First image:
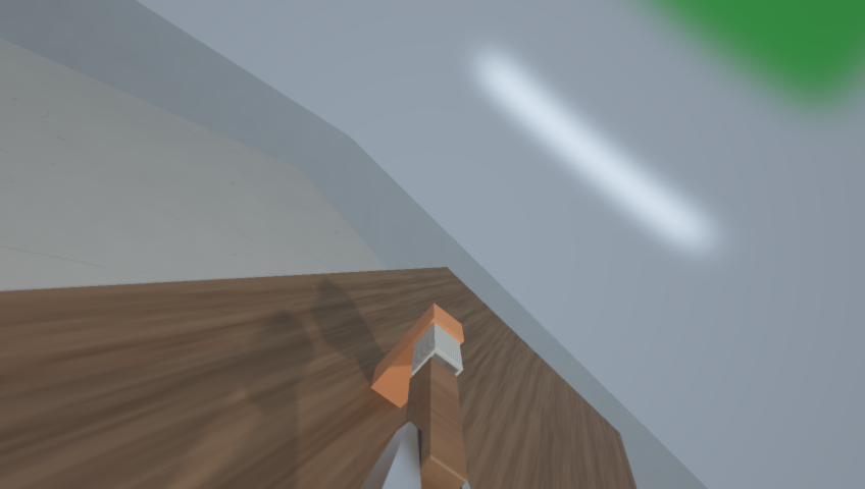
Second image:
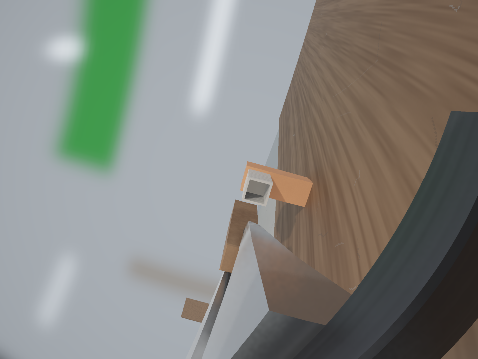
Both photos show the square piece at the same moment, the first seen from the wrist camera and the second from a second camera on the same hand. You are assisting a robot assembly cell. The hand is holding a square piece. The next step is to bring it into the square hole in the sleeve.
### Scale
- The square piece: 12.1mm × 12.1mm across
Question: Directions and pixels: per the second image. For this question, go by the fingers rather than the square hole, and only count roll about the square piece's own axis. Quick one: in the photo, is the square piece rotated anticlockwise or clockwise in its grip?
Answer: It's rotated anticlockwise in its grip.
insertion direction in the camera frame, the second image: [0.05, -0.25, 0.97]
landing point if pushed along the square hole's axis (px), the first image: (432, 351)
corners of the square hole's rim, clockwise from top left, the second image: (250, 179), (270, 185), (264, 204), (244, 199)
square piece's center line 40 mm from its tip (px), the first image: (433, 461)
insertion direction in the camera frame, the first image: [0.00, -0.27, 0.96]
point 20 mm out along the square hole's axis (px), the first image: (437, 402)
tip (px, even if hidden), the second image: (243, 212)
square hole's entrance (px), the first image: (437, 371)
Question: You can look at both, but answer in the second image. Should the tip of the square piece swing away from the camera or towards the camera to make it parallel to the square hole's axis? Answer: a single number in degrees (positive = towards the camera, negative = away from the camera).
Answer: 0
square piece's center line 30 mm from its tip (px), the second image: (240, 238)
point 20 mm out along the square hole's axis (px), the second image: (258, 203)
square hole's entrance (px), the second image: (257, 192)
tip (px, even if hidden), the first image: (433, 376)
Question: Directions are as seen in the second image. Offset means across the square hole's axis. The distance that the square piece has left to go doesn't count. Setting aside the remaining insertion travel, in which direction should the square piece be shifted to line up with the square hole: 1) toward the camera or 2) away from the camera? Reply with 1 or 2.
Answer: 1
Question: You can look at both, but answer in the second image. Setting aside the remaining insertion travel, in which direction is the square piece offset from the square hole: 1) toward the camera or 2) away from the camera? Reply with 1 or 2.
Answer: 2
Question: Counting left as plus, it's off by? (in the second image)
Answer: 8 mm
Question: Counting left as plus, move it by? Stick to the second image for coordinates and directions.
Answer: -8 mm
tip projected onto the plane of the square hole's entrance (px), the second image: (244, 201)
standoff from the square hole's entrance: 18 mm
